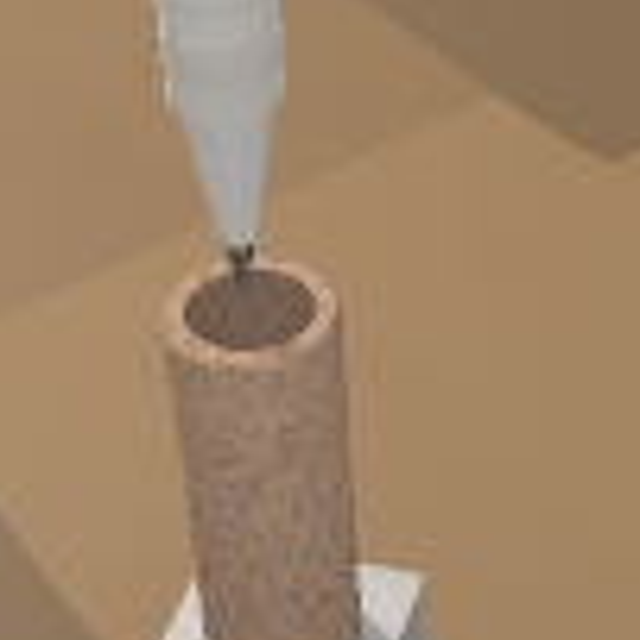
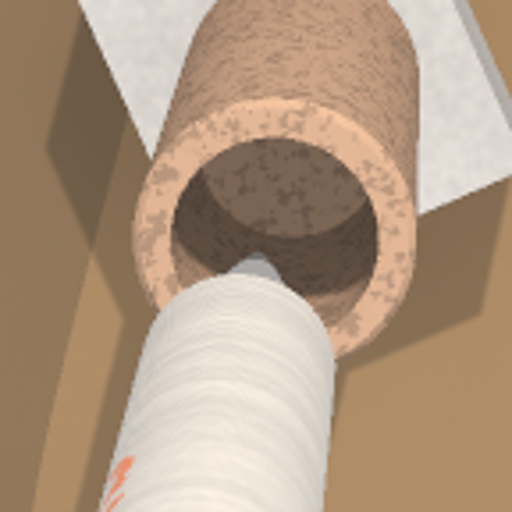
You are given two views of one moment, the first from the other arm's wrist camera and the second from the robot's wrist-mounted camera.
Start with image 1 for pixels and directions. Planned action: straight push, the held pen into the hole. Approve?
Yes. It's lined up and straight, so guide it straight in.
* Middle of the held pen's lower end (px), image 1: (242,283)
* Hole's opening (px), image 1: (249,308)
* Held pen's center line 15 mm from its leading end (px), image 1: (228,127)
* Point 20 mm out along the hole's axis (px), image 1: (229,99)
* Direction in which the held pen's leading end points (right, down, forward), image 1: [0.03, 0.81, 0.58]
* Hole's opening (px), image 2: (274,240)
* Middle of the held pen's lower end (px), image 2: (258,260)
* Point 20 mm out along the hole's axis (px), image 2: (255,351)
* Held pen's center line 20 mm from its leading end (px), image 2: (236,380)
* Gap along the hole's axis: 0.0031 m
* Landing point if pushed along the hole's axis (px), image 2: (261,244)
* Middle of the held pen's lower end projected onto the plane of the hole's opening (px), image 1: (245,313)
